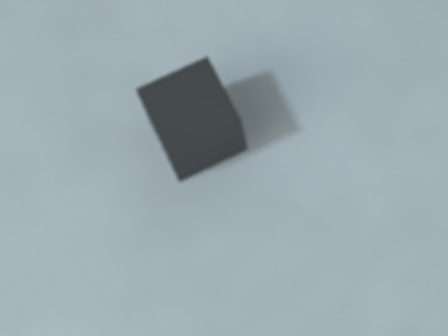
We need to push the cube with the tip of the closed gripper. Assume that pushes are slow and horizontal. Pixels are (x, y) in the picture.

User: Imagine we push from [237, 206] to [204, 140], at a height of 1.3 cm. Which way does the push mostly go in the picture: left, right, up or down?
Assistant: up

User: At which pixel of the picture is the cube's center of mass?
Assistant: [193, 120]

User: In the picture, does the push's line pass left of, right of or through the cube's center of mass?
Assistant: Through it

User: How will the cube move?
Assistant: It slides along with almost no turn.
